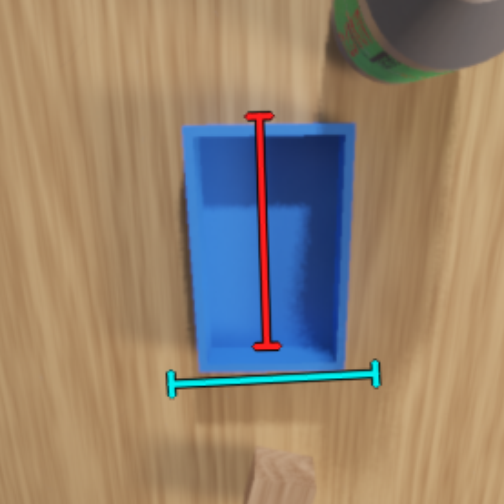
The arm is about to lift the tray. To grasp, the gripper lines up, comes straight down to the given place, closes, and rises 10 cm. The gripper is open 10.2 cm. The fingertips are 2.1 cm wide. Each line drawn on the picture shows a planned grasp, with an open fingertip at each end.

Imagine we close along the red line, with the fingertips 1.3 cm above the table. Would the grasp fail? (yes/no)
yes
